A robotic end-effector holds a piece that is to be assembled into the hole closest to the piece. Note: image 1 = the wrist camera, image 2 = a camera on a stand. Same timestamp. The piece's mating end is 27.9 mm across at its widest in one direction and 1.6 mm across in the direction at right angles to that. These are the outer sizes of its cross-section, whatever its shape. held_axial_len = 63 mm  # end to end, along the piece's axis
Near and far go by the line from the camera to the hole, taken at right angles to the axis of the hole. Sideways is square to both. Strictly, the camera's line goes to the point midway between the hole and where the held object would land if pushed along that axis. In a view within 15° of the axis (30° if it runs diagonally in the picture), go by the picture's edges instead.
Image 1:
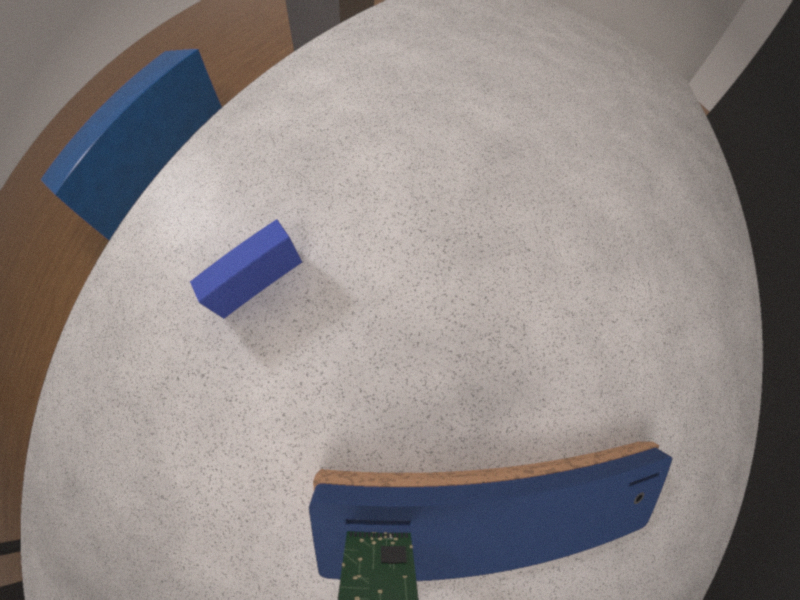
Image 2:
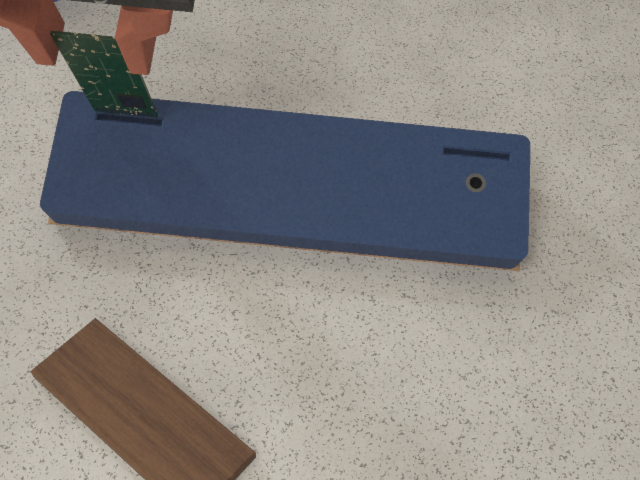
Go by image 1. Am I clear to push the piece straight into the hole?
Yes. It's lined up and straight, so guide it straight in.
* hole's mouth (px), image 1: [378, 523]
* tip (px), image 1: [378, 533]
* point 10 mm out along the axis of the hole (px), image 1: [378, 538]
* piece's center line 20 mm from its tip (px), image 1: [378, 565]
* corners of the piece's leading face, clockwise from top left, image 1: [346, 530], [410, 531], [410, 534], [347, 532]
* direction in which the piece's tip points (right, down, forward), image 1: [-0.05, -0.03, 1.00]
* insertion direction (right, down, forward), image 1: [-0.05, -0.03, 1.00]
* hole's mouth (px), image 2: [129, 119]
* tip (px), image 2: [126, 112]
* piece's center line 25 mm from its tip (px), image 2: [112, 85]
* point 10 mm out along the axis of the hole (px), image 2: [124, 109]
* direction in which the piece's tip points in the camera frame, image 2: [-0.02, 0.29, 0.96]
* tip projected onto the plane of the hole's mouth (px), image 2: [129, 119]
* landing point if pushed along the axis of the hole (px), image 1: [378, 524]
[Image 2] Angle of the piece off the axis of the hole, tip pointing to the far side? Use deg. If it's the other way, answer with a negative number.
0.0
